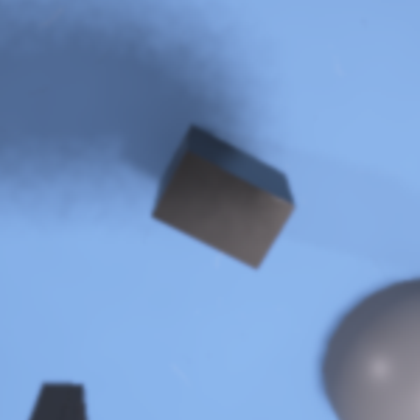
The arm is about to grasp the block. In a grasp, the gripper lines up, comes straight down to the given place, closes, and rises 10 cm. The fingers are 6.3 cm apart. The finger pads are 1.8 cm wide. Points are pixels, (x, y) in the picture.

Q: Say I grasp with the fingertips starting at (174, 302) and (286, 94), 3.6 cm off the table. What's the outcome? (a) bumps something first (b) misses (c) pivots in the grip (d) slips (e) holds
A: b
